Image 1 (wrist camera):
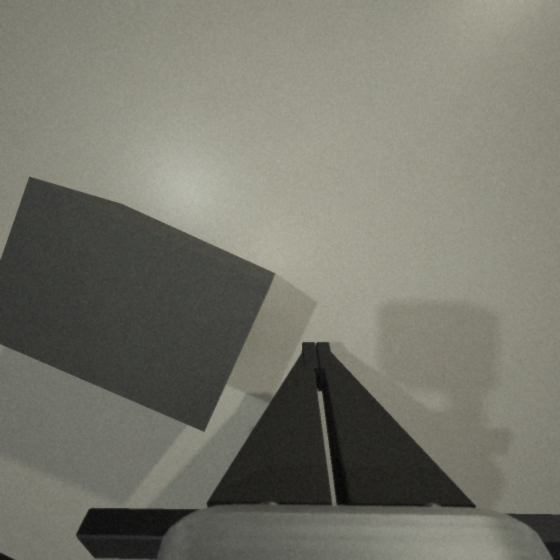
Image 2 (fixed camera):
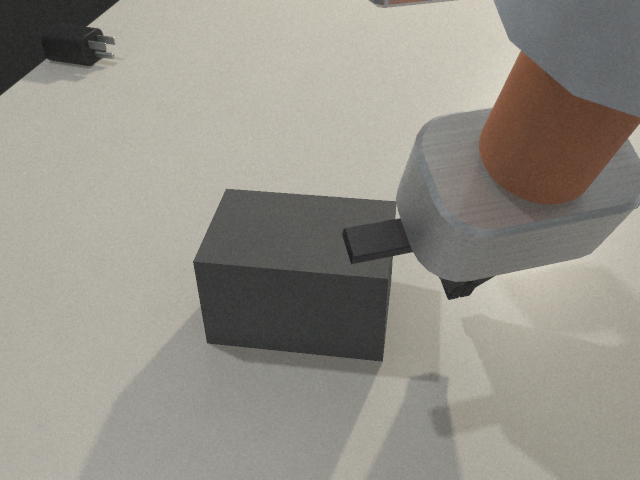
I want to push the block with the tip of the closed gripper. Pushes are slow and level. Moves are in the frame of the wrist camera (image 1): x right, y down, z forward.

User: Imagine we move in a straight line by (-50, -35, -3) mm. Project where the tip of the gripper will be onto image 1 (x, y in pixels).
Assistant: (201, 276)

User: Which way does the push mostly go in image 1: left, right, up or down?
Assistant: left

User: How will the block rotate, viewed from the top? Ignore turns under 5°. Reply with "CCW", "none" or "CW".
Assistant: CCW
